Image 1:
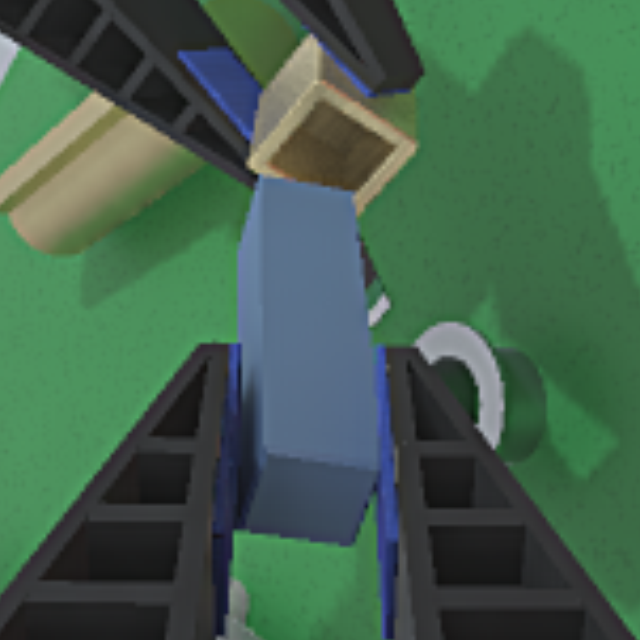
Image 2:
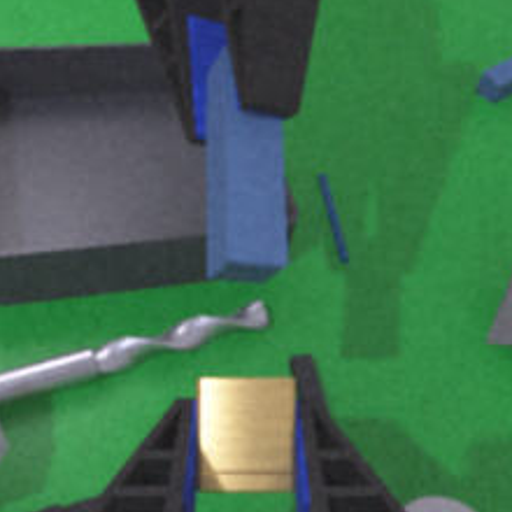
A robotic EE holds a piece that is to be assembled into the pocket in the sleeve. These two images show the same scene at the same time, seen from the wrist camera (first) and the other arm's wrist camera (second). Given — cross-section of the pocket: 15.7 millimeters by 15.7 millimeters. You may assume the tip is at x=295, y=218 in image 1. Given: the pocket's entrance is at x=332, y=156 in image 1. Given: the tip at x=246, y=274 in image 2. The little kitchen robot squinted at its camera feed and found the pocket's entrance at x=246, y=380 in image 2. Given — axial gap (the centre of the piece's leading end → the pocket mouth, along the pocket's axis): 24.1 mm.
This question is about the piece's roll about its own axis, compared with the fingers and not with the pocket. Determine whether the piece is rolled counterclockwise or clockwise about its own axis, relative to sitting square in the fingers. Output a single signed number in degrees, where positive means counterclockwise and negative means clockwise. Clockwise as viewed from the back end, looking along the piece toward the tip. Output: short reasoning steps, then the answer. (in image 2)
Across its tip, its midline runs from x=219, y=271 to x=272, y=276
Square in the fingers, that would run from x=222, y=269 to x=269, y=278
So it's rolled about 14° clockwise
Answer: -14
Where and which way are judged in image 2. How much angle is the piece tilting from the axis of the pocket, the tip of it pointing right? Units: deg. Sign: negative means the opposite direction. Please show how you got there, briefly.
Tip at x=246, y=274
30 mm back along its center line: x=243, y=156
If it were straight, that would be at x=246, y=151
The difference has a component of 2.6 px left
At about 4.14 px/mm, that's 2.6 / 4.14 = 0.6 mm
Its back end leans asin(0.6 / 30) = 1° that way, so its tip points right
Answer: +1
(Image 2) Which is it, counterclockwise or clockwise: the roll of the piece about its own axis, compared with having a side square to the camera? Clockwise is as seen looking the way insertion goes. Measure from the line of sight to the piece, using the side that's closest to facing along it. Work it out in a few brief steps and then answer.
Across its tip, its midline runs from x=219, y=271 to x=272, y=276
Square to the camera, that would run from x=218, y=274 to x=274, y=273
So it's rolled about 22° counterclockwise
Answer: Counterclockwise
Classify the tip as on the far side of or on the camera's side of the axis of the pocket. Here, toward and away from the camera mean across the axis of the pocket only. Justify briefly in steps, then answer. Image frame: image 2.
Image 2: tip at x=246, y=274, pocket at x=246, y=380
Image 1: tip at x=295, y=218, pocket at x=332, y=156
Let g be the gap along the axis, d the offset away from image 2's camera, and s the offset to the right in image 2
s ≈ 0.1 mm
In image 2 it looks 24.4 mm out along the axis: 1.0 g - 0.06 d = 24.4
In image 1 it looks -5.0 mm across the axis (right is positive): 0.84 d - 0.54 s = -5.0
Solving: g = 24.0 mm, d = -5.9 mm
Answer: Camera's side
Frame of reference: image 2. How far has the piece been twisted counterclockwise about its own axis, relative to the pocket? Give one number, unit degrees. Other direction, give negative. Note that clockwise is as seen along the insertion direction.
+21
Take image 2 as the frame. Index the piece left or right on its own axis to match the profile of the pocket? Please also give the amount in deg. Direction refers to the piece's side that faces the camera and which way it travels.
Left, 21 deg
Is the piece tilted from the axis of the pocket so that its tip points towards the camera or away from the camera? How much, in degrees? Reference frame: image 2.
Towards, 6 deg
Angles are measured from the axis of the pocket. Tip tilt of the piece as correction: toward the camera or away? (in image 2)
As correction, the tip should be tilted 6° away from the camera.
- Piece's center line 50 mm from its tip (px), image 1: x=307, y=464
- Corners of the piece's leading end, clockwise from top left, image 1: x=263, y=176, x=347, y=192, x=325, y=259, x=243, y=244
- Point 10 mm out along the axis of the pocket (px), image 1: x=330, y=188
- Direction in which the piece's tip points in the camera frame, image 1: [-0.04, -0.51, 0.86]
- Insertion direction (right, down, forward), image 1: [0.06, -0.47, 0.88]
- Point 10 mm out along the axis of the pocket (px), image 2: x=246, y=337
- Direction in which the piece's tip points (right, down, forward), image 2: [0.02, 0.95, -0.31]
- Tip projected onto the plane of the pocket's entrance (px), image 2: x=246, y=379
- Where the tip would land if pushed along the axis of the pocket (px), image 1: x=303, y=138
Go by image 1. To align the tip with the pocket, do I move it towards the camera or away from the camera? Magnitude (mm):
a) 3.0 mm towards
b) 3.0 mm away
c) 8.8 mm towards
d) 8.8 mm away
b
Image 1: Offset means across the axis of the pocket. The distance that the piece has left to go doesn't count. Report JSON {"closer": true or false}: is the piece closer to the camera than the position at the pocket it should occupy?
{"closer": true}
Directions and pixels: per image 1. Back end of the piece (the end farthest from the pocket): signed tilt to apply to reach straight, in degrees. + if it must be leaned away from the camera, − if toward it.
-2°
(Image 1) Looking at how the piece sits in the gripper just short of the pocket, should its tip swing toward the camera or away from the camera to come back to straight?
Its tip should swing 2° away from the camera.
